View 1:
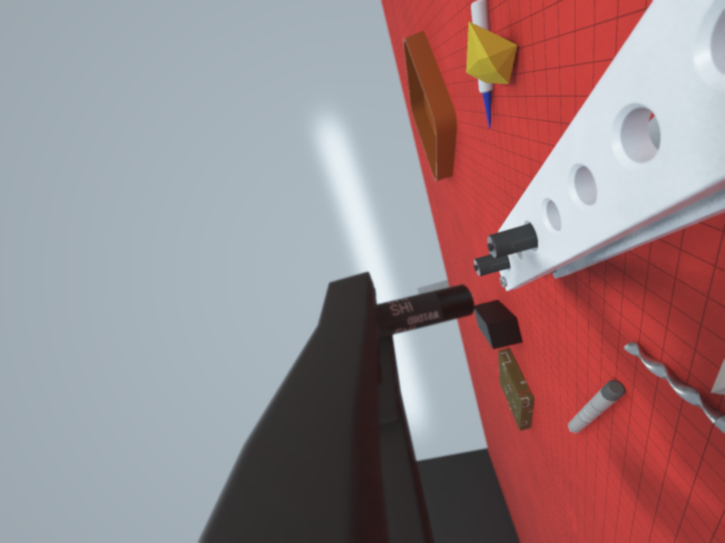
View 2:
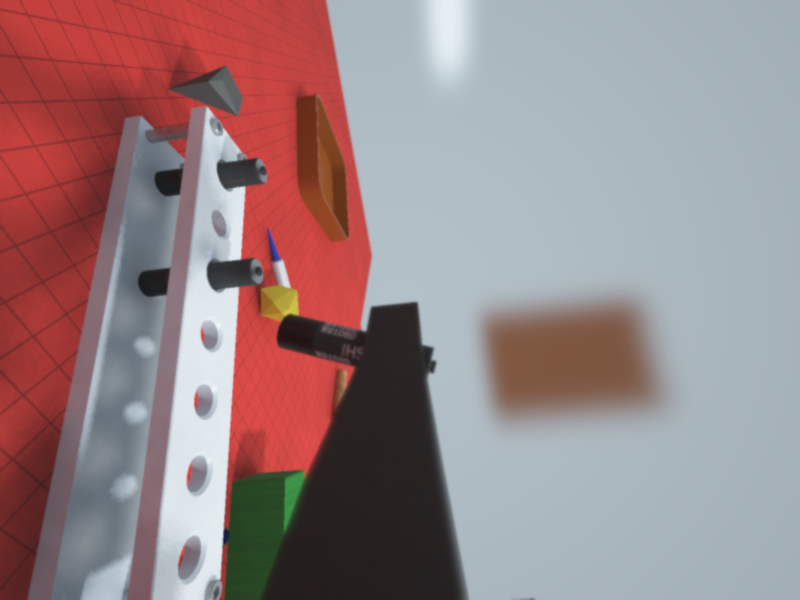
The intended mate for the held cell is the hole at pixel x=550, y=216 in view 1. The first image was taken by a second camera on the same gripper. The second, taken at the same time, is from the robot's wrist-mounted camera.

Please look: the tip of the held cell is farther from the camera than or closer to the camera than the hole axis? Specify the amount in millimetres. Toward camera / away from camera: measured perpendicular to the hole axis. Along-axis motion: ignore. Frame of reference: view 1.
Closer, 9.8 mm

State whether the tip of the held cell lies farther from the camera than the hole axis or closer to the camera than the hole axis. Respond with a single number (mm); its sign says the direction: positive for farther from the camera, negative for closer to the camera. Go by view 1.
-9.8

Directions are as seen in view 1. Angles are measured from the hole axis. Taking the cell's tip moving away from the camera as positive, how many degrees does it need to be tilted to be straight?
-19°

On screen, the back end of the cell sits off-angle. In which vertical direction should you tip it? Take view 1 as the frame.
Down
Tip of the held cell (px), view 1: (466, 299)
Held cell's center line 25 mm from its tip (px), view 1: (393, 317)
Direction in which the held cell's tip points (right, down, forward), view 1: [0.97, -0.21, 0.16]
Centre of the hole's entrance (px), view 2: (212, 334)
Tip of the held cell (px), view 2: (285, 330)
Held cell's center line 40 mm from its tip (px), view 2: (416, 362)
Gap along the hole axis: 36.1 mm
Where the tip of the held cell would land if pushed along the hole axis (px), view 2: (169, 342)
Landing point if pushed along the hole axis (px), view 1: (583, 269)

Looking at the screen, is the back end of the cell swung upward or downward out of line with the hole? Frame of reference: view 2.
downward

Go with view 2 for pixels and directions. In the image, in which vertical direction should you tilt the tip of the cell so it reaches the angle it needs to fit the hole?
Down
